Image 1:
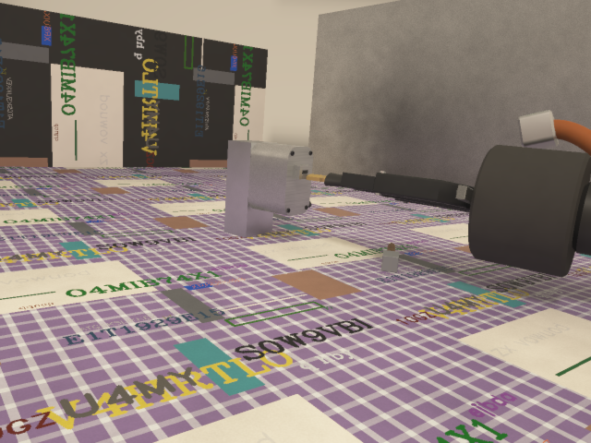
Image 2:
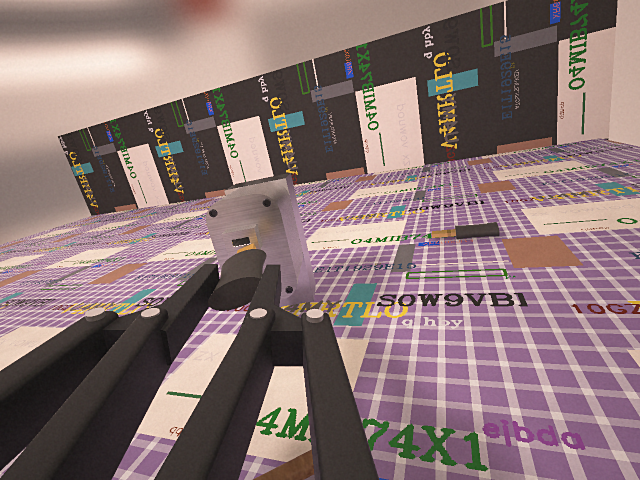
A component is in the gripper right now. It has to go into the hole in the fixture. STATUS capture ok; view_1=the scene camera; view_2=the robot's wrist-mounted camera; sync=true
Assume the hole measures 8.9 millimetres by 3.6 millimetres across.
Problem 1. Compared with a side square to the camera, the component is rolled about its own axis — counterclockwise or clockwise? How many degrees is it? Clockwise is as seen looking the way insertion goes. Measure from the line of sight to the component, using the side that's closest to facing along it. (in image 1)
Can't tell exactly from this view: somewhere between 6° counterclockwise and 49° counterclockwise. I'd look again from closer, or from another side.
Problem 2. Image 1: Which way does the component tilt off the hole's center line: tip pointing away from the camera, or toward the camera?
toward
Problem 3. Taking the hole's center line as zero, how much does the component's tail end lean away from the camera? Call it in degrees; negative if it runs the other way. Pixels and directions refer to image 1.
10
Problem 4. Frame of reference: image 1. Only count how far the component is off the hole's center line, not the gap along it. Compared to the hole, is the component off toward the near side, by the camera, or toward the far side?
Toward the far side, 3.1 mm.
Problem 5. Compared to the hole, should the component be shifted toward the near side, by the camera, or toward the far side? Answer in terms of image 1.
Toward the near side, 3.1 mm.
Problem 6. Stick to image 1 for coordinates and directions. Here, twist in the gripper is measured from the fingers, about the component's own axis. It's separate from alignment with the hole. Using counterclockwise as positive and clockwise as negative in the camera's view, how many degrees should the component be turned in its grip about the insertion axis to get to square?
-22°
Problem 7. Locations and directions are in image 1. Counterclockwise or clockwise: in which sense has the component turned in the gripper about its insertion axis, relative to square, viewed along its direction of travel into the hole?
Counterclockwise
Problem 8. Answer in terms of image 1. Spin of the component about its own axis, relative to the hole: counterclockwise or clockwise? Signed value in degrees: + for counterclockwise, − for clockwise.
11
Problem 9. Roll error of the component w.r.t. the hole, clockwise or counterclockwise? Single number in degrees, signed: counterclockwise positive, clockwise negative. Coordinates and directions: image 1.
11
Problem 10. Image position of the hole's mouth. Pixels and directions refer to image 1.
[305, 172]
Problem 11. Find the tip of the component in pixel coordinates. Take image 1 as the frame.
[308, 176]
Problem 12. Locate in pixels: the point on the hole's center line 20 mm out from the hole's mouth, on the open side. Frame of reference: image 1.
[324, 175]
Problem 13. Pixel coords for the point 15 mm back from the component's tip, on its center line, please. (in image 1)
[324, 178]
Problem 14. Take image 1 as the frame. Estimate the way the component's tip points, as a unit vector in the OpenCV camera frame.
[-0.90, -0.15, 0.40]
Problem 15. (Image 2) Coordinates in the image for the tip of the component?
[247, 249]
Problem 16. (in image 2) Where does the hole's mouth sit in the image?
[241, 241]
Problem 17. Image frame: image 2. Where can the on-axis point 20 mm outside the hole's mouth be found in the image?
[229, 256]
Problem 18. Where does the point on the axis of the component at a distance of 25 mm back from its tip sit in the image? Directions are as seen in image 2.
[242, 267]
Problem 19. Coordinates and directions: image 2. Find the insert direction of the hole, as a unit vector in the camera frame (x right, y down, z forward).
[0.03, -0.32, 0.95]
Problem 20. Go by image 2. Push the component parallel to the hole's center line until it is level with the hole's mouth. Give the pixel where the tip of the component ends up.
[248, 248]
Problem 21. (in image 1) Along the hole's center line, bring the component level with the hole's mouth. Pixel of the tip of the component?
[306, 176]
